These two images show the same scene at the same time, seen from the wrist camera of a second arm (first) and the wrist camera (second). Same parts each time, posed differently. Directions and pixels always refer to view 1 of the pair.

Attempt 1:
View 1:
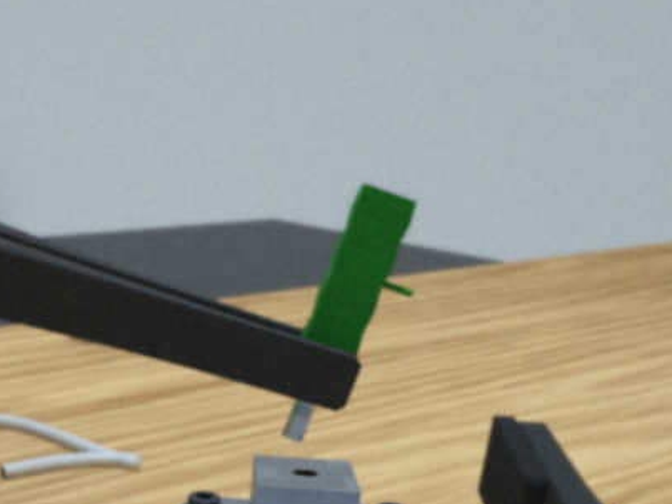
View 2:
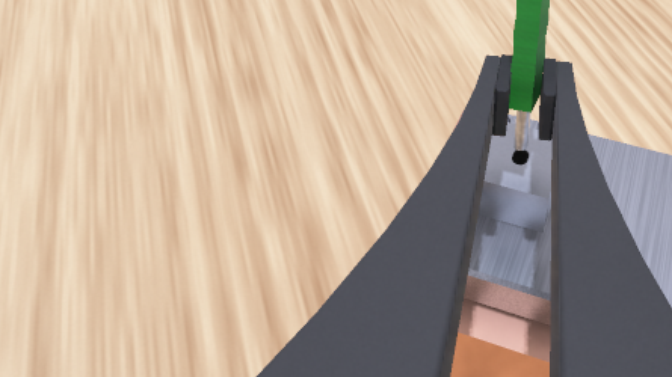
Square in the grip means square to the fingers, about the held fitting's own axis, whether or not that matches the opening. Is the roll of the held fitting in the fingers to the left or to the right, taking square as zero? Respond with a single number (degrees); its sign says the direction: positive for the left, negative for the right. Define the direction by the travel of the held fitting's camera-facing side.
10
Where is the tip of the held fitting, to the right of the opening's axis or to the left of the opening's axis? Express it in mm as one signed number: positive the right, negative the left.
-2.8
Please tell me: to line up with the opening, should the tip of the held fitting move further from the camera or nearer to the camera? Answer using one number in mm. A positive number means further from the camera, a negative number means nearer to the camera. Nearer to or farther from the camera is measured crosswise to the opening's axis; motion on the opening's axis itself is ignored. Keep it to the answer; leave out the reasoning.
0.7
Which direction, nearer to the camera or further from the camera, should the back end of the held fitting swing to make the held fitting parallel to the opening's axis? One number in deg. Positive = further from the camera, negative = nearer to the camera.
-6
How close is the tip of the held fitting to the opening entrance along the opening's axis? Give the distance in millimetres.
6.2 mm

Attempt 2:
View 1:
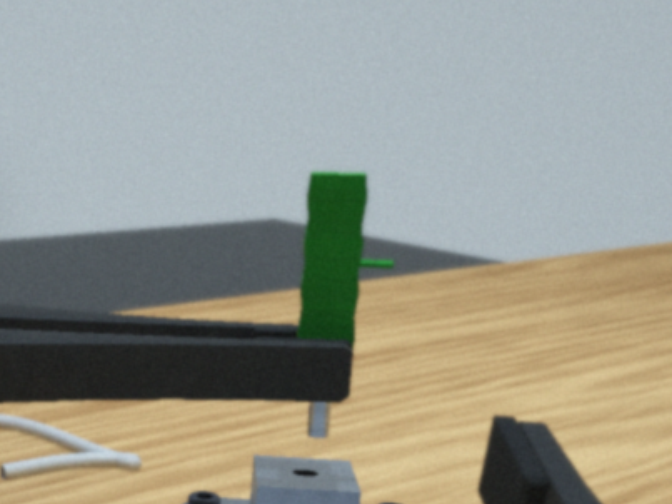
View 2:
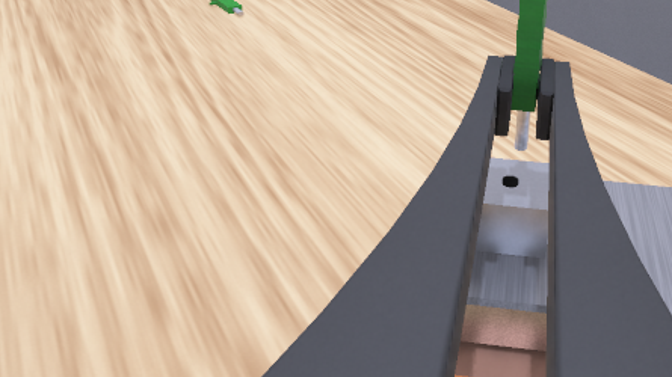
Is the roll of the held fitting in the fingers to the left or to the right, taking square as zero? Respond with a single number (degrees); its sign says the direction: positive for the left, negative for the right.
4
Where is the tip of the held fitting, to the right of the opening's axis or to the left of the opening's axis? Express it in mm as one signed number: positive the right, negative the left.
1.5
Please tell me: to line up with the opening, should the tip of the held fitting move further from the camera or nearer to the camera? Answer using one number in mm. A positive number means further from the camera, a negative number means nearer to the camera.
1.3
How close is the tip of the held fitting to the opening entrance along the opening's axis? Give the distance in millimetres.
7.3 mm
